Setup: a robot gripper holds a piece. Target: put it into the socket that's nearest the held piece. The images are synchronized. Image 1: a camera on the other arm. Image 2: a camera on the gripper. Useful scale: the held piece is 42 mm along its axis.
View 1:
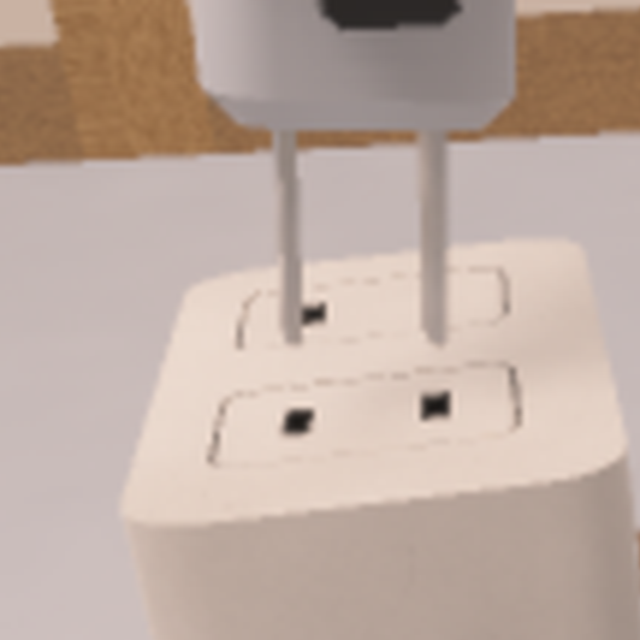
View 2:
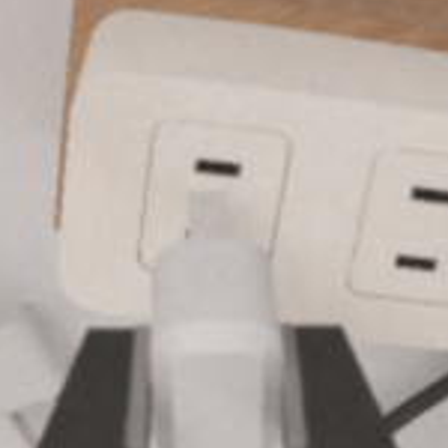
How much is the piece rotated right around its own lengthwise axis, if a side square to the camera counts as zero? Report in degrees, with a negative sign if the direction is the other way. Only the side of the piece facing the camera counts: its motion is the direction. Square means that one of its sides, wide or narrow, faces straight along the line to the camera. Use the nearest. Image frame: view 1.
7
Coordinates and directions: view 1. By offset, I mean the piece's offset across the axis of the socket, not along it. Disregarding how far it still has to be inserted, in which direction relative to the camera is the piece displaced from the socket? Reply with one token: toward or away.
toward
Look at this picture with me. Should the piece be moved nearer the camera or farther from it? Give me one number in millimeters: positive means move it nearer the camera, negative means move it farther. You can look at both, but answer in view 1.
-0.8 mm
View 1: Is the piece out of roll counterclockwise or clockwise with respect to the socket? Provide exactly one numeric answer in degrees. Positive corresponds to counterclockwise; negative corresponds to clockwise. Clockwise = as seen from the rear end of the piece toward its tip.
8
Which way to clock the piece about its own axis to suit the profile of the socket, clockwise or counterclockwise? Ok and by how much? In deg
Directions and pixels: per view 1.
Clockwise, 8°
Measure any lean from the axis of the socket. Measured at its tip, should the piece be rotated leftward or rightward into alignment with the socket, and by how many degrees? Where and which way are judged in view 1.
Rightward, 8°
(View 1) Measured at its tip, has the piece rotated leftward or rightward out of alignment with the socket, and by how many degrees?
Leftward, 8°
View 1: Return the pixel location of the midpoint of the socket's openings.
(367,413)
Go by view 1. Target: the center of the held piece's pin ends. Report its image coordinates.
(363,338)
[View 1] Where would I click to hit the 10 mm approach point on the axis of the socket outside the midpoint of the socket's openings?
(348,304)
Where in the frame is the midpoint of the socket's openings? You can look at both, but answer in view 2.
(212,203)
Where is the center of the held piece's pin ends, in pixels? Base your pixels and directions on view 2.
(207,227)
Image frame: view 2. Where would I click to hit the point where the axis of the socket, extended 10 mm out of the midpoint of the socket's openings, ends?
(213,231)
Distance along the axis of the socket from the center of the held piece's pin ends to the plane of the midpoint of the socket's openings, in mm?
7.1 mm
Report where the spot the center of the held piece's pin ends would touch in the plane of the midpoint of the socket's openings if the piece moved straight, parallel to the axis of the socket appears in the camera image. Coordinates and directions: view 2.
(207,207)
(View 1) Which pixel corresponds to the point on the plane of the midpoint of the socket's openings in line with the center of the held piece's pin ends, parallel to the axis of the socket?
(376,415)
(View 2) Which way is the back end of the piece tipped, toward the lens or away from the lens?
Away from the lens
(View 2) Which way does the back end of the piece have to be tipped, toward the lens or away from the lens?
Toward the lens
